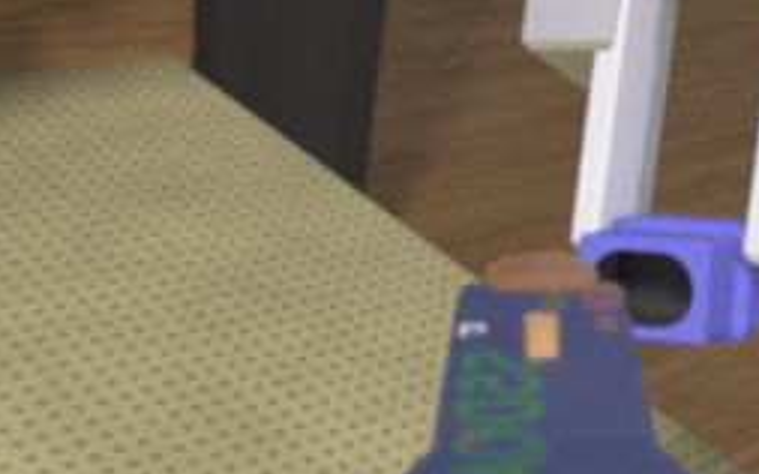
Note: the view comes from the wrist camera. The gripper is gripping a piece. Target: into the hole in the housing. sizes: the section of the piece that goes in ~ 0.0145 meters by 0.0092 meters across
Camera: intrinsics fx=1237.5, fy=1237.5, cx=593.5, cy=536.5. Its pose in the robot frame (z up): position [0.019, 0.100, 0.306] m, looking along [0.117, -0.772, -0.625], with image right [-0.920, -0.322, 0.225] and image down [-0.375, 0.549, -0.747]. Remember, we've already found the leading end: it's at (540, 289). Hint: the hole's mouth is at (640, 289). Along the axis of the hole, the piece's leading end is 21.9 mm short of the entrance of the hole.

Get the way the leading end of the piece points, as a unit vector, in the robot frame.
[0.32, -0.92, -0.22]
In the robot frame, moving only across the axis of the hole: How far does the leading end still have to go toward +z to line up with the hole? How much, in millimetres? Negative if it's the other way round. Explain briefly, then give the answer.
Move toward the bottom of the picture ≈ 2.8 mm, along [-0.54, 0.30, -0.78]
Move further from the camera ≈ -3.0 mm, along [0.82, -0.02, -0.57]
z: 2.8 × -0.78 + -3.0 × -0.57 = -0.5 mm
So: -0.5
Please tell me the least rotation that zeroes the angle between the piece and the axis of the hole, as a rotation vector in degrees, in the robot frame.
[1, 7, -29]
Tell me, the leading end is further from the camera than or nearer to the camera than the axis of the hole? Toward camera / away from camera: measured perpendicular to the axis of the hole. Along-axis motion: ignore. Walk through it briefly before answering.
Leading end at (540, 289), hole at (640, 289)
Gap along the axis ≈ 21.9 mm
Pushed straight in, it lands at (616, 273)
Its miss has a component of 20.2 px further from the camera
Scale that way ≈ 6.79 px/mm
Offset = 20.2 / 6.79 = 3.0 mm
So: Further
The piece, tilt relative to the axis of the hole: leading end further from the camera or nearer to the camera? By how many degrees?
25° further
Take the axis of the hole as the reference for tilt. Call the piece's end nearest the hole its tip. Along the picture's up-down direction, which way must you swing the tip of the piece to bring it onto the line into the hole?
Downward
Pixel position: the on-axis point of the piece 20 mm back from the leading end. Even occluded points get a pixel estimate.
(542, 343)
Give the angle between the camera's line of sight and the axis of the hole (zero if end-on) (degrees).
24
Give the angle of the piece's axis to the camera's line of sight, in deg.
16
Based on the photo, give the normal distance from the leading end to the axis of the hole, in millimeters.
4.1
